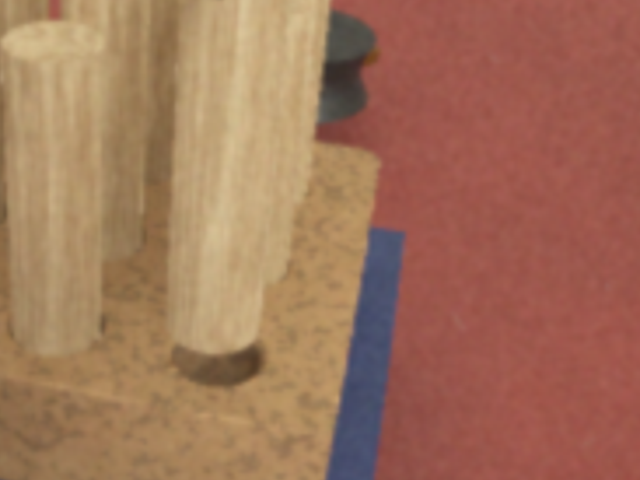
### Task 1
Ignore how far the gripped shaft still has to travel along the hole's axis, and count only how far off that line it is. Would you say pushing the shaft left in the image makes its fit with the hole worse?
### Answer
Yes

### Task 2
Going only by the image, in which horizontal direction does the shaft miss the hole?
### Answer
Leftward

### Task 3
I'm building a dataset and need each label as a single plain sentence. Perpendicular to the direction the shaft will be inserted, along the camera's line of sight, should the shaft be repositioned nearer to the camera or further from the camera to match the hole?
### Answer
It should be repositioned further from the camera.
